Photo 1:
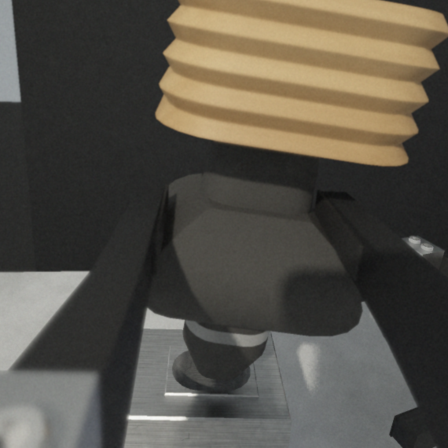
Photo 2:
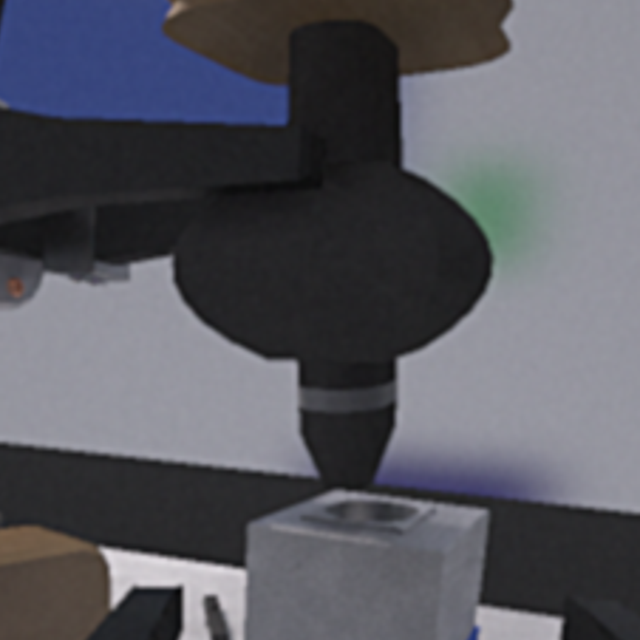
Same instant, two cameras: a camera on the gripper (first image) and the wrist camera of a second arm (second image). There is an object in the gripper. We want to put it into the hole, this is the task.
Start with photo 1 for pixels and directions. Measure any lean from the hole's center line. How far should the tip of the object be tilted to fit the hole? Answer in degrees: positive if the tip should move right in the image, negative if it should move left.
+7°
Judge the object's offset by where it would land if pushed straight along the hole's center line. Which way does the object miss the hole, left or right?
right
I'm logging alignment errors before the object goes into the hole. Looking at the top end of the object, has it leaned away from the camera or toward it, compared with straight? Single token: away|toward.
toward
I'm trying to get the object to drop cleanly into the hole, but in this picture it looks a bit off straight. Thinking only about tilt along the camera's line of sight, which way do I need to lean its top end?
Away from the camera
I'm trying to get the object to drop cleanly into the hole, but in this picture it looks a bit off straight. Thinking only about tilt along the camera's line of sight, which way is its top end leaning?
Toward the camera
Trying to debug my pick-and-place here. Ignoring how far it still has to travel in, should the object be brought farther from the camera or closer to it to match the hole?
Farther
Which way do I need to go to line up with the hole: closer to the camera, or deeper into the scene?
Deeper into the scene.
